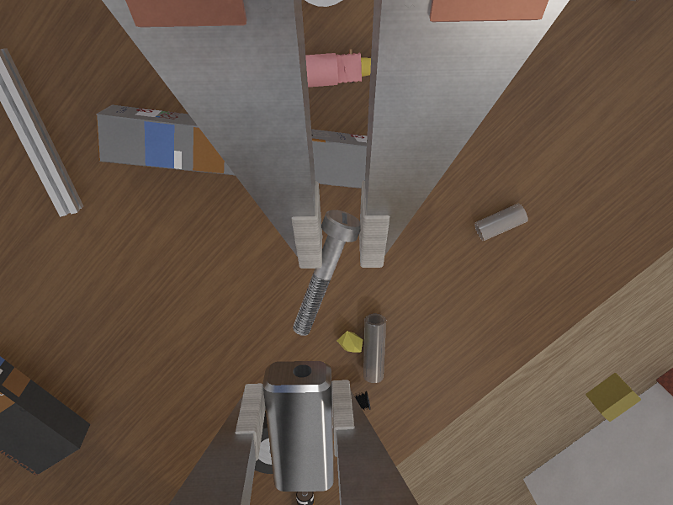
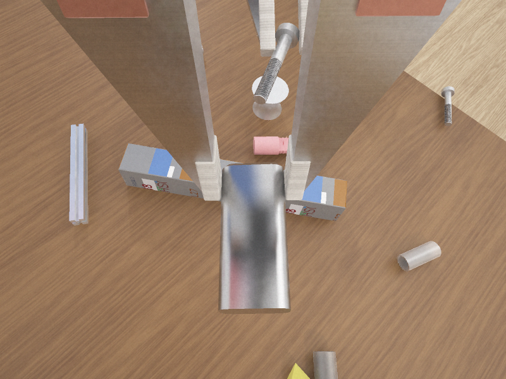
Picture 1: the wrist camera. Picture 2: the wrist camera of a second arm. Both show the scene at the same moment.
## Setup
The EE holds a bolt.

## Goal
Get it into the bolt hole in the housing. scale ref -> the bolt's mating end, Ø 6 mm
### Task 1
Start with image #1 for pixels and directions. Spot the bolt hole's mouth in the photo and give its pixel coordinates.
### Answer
x=302, y=371
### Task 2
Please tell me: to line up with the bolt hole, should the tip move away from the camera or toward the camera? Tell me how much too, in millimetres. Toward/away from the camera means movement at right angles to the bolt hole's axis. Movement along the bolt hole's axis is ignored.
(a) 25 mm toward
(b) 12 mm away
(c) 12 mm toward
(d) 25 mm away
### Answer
b
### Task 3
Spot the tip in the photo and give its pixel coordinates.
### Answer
x=301, y=330
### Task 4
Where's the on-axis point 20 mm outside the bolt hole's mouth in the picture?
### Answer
x=299, y=328
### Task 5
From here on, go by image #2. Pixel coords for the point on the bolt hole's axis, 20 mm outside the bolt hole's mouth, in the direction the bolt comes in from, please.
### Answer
x=256, y=131
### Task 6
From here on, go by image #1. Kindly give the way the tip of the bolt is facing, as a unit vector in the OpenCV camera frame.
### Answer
[-0.33, 0.84, 0.43]
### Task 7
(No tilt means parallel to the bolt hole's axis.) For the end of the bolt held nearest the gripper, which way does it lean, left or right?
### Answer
right
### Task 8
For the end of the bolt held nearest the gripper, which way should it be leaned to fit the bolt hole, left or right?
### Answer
left
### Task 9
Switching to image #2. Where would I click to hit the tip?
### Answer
x=259, y=100
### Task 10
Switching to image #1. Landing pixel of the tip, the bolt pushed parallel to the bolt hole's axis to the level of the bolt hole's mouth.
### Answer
x=304, y=393
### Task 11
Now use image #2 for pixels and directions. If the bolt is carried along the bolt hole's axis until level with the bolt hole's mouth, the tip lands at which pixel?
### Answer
x=260, y=157
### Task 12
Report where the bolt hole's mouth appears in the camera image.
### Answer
x=257, y=171
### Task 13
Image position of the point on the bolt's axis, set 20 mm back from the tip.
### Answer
x=274, y=66
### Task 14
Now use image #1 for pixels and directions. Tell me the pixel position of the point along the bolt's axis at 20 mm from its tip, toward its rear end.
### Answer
x=320, y=280
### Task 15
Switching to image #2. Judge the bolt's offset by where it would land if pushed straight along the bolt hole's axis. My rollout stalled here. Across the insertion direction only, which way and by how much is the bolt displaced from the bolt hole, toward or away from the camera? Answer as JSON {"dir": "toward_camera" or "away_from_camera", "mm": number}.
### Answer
{"dir": "toward_camera", "mm": 12}
